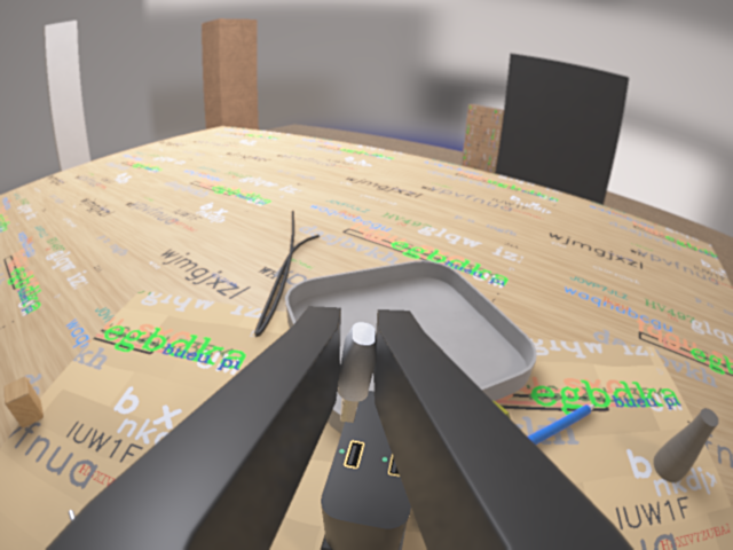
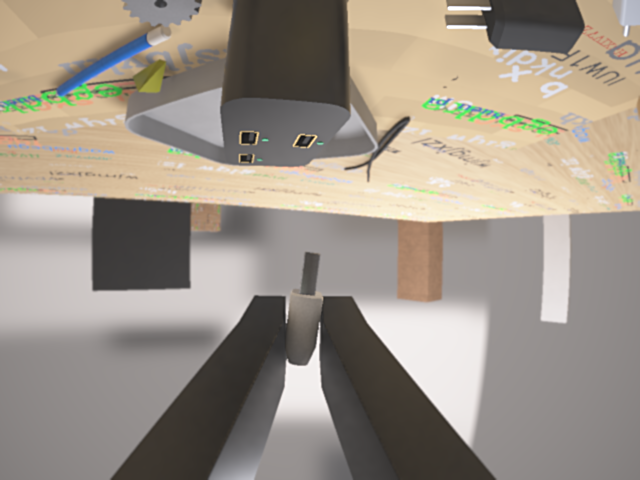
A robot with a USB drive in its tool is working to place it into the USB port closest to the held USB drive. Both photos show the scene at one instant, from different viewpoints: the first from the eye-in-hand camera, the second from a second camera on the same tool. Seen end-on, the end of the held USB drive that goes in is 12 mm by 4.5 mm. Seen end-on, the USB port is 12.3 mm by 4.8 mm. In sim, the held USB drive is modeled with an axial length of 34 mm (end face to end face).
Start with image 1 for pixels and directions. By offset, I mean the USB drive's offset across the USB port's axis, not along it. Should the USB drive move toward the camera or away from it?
away
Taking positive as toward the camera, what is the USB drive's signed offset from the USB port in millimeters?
+4 mm
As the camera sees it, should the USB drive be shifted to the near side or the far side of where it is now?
the far side
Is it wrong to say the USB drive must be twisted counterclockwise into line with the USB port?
Yes
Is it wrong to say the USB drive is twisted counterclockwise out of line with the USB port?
No
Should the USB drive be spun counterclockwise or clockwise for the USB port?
Clockwise
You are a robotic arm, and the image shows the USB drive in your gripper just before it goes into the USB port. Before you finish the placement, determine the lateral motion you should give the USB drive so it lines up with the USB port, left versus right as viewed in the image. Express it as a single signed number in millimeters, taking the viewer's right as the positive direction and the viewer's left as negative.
+3 mm
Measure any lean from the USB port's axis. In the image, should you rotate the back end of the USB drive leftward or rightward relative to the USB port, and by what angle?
Leftward, 7°
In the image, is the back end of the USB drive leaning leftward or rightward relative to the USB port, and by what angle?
Rightward, 7°
